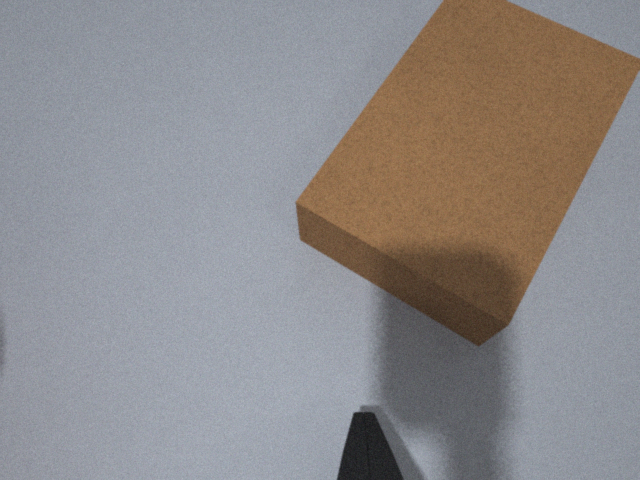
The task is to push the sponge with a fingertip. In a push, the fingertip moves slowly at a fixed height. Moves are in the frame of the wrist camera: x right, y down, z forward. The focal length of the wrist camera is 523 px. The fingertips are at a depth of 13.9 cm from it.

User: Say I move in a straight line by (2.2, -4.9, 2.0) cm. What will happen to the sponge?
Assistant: It slides along with almost no turn.
